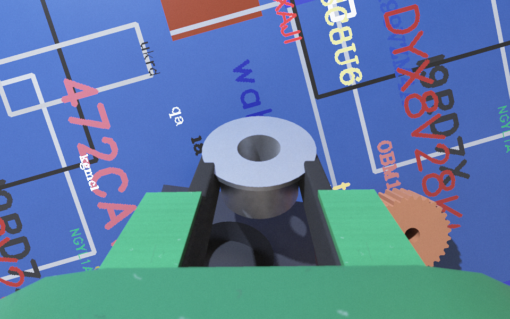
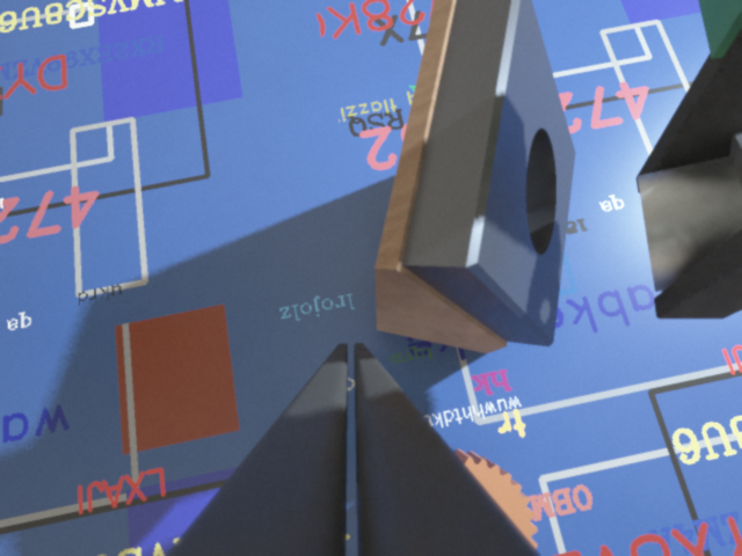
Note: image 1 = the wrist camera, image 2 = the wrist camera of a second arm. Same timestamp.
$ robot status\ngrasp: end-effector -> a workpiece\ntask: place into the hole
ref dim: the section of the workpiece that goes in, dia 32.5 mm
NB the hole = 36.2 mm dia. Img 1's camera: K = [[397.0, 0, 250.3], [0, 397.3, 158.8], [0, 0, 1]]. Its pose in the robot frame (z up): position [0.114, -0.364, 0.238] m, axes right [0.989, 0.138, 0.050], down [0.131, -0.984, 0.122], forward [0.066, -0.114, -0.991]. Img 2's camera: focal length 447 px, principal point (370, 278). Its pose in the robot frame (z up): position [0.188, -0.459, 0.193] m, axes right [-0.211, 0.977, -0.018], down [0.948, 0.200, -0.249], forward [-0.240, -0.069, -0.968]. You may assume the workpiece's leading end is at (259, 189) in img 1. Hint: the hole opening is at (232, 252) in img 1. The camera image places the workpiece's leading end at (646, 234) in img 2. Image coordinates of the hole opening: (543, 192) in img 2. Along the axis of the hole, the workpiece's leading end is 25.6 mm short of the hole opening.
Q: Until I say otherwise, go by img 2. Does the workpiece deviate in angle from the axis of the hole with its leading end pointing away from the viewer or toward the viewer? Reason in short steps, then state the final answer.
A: If it were straight, the workpiece would be seen about 87° from end-on
It's seen about 90° from end-on
Its back end leans 90 - 87 = 3° away from the viewer, so its leading end points toward the viewer
=> toward
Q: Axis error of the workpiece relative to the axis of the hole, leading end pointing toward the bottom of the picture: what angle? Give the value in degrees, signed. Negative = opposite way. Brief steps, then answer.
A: Leading end at (646, 234)
20 mm back along its center line: (738, 219)
If it were straight, that would be at (739, 233)
The difference has a component of 13.2 px toward the top of the picture
At about 3.97 px/mm, that's 13.2 / 3.97 = 3.3 mm
Its back end leans asin(3.3 / 20) = 9° that way, so its leading end points toward the bottom of the picture
=> +9
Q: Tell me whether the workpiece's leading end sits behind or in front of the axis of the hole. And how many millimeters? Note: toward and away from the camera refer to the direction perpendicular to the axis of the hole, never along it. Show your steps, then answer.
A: Img 2: leading end at (646, 234), hole at (543, 192)
Img 1: leading end at (259, 189), hole at (232, 252)
Let g be the gap along the axis, d the offset away from img 2's camera, and s the offset downward in img 2
s ≈ 12.6 mm
In img 2 it looks 26.9 mm out along the axis: 0.97 g + 0.23 d - 0.01 s = 26.9
In img 1 it looks 27.2 mm out along the axis: 0.63 g + 0.67 d + 0.39 s = 27.2
Solving: g = 25.7 mm, d = 9.1 mm
=> 9.1 mm behind
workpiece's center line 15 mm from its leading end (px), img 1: (259, 162)
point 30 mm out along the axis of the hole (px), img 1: (242, 202)
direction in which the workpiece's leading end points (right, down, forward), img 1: [0.03, 0.77, 0.64]
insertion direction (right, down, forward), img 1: [-0.14, 0.78, 0.61]
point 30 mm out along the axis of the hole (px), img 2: (667, 185)
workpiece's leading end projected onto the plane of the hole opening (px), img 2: (549, 234)
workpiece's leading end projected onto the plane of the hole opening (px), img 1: (250, 230)
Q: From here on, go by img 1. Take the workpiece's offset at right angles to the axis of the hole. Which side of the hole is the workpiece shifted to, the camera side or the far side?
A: The far side, 14.4 mm.
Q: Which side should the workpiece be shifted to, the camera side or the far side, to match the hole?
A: The camera side, 14.4 mm.
